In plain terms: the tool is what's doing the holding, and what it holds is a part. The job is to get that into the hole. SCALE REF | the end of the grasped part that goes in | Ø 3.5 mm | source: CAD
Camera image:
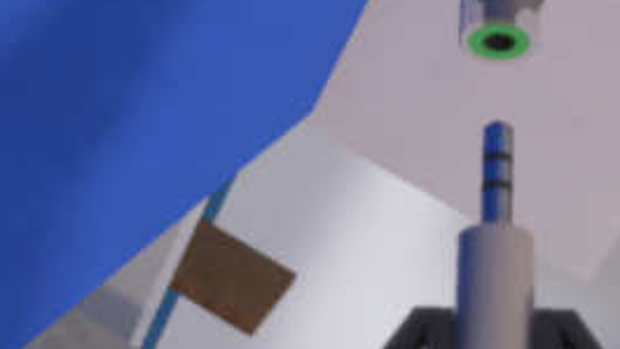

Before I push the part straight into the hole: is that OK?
Yes. It's lined up and straight, so push it straight in.
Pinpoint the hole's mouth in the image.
[499, 42]
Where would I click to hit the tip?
[498, 126]
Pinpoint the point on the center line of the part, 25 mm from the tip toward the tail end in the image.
[493, 335]
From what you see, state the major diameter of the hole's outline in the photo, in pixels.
34 px
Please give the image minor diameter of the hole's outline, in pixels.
19 px
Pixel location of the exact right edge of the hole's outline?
[516, 42]
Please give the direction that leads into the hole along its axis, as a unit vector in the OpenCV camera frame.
[0.03, -0.81, 0.59]
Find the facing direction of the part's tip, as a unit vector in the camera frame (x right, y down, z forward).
[0.03, -0.81, 0.59]
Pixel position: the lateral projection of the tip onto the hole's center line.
[497, 126]
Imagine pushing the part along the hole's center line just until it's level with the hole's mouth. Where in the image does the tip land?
[500, 42]
